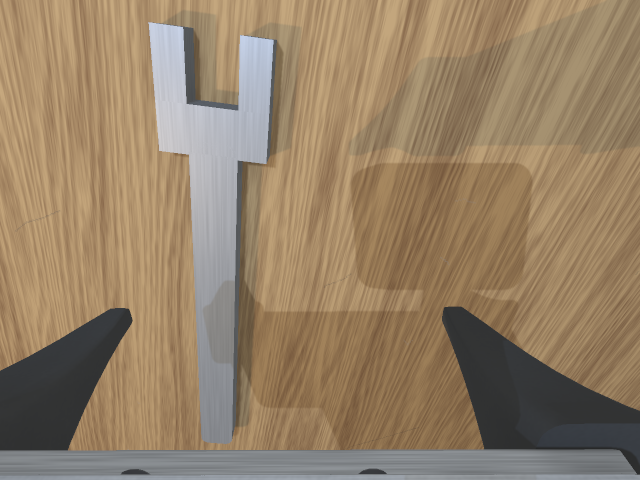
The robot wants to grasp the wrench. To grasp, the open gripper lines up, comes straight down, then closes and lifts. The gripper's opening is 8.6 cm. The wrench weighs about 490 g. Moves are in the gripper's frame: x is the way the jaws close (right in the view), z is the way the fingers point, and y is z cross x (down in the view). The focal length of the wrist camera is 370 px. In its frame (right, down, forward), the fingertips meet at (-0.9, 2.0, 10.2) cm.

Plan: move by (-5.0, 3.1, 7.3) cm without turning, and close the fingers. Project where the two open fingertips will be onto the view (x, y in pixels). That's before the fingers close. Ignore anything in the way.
(112, 266) and (287, 265)

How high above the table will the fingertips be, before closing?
0.8 cm

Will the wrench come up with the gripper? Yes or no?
Yes

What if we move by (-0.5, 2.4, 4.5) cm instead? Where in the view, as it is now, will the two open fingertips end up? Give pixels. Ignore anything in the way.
(183, 288) and (391, 287)

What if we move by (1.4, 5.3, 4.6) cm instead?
(235, 340) and (425, 339)
